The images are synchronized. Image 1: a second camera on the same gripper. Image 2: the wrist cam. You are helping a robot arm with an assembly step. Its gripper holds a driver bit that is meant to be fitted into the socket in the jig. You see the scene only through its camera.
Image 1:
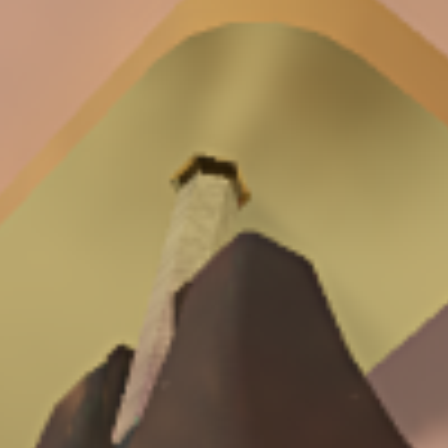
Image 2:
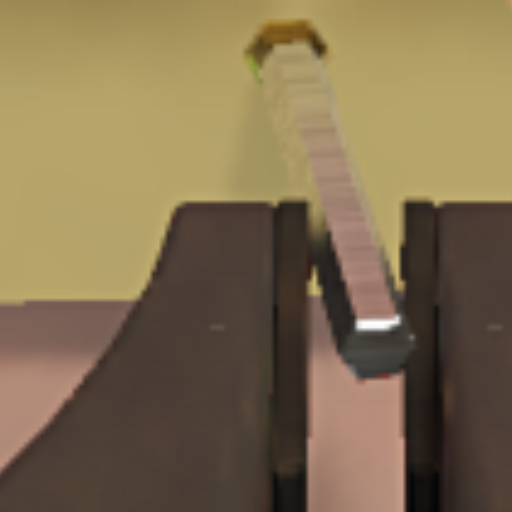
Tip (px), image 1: (209, 197)
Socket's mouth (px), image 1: (210, 188)
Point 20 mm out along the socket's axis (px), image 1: (157, 353)
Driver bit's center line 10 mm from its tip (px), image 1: (192, 264)
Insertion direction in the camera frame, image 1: [0.18, -0.59, 0.79]
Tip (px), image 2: (291, 67)
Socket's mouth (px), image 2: (287, 56)
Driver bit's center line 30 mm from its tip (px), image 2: (368, 320)
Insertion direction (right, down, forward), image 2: [-0.04, -0.54, 0.84]
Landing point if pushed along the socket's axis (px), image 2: (290, 56)
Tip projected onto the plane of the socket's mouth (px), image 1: (212, 186)
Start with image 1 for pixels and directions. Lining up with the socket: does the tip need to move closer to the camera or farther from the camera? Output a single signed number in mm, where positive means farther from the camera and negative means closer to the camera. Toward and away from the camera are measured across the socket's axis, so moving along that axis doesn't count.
0.2
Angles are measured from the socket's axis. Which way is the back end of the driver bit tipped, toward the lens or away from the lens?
Toward the lens
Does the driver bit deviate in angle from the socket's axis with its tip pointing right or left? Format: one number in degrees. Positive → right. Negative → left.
-2
